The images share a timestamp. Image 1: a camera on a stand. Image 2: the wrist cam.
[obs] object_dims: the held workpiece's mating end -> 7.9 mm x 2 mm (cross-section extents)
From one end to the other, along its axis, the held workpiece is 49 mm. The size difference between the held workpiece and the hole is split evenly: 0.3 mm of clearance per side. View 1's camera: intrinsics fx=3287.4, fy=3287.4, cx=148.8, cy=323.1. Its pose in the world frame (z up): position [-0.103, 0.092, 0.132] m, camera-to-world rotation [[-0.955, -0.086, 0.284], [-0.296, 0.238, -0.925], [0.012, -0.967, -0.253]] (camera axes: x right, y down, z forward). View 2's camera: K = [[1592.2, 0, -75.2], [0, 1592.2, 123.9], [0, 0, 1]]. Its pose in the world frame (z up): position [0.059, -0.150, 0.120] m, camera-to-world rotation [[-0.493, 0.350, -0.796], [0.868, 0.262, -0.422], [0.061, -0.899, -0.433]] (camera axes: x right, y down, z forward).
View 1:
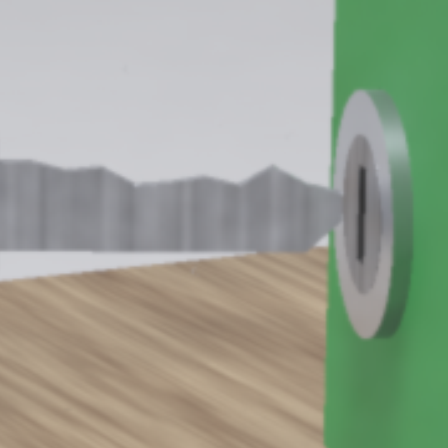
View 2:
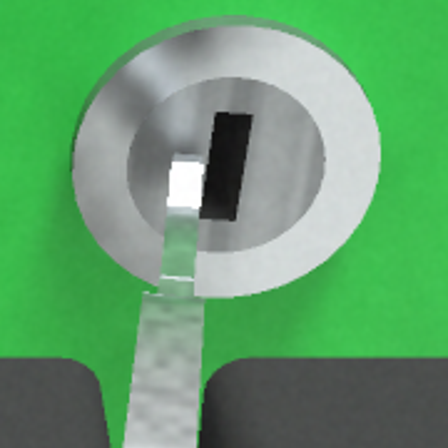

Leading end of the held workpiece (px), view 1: [341, 205]
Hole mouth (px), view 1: [362, 214]
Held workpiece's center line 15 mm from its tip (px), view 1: [168, 205]
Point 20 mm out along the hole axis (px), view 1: [133, 221]
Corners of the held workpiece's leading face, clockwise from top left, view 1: [340, 190], [342, 194], [342, 221], [340, 217]
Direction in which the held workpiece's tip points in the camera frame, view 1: [1.00, 0.00, 0.03]
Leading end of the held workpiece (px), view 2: [187, 169]
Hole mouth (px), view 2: [225, 167]
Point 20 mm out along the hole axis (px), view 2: [269, 321]
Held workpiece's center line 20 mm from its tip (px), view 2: [173, 321]
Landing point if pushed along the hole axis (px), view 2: [185, 161]
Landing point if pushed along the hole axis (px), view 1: [354, 205]
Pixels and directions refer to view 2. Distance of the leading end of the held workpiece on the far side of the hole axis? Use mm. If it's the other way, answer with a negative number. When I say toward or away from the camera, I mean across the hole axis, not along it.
-1.2
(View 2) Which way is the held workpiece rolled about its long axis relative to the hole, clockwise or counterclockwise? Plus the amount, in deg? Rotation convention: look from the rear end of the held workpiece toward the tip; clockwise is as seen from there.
4 degrees counterclockwise
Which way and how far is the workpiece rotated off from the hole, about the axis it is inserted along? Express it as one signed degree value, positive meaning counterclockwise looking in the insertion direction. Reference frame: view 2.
+4°
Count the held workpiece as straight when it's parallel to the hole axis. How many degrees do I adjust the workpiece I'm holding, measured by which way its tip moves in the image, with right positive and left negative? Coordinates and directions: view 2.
-8°
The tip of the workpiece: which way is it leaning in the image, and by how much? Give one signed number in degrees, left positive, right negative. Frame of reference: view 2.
-8°
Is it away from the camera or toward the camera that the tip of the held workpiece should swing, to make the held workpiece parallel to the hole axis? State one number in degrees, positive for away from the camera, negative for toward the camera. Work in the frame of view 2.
-3
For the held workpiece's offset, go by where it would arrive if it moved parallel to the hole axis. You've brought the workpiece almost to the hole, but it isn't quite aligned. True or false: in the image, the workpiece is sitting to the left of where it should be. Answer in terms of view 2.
True
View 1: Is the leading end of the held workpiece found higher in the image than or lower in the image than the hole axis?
Higher
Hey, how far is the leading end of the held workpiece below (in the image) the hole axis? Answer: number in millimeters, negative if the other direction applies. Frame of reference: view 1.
-0.8
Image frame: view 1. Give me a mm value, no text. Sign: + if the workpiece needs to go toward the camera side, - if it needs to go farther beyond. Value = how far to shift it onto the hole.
2.7
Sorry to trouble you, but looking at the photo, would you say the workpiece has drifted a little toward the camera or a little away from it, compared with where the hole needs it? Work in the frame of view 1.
away
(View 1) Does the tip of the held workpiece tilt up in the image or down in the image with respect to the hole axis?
Down
